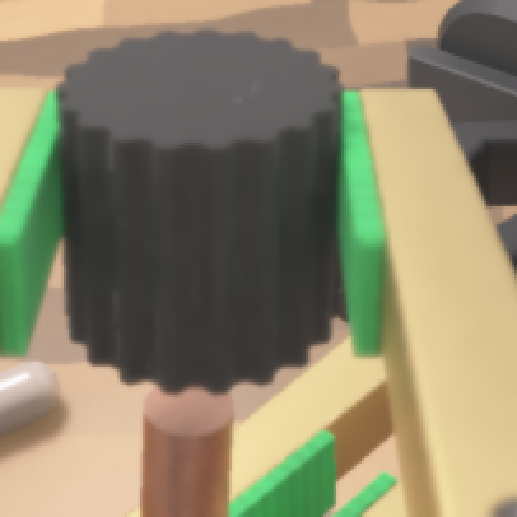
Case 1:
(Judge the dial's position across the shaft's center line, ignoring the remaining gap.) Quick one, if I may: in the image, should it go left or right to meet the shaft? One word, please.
left
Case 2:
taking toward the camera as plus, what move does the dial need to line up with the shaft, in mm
-2.8 mm
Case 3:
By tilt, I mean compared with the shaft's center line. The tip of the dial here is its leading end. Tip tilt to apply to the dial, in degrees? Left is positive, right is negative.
+3°
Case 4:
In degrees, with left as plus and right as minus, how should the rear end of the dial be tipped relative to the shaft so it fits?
-3°
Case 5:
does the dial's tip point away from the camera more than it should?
yes
